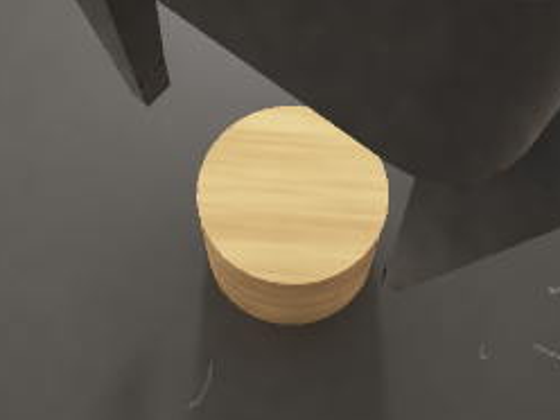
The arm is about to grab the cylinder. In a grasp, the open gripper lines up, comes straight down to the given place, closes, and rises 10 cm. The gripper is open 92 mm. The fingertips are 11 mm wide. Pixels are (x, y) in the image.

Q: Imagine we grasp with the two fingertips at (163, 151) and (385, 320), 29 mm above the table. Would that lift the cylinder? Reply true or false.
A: true
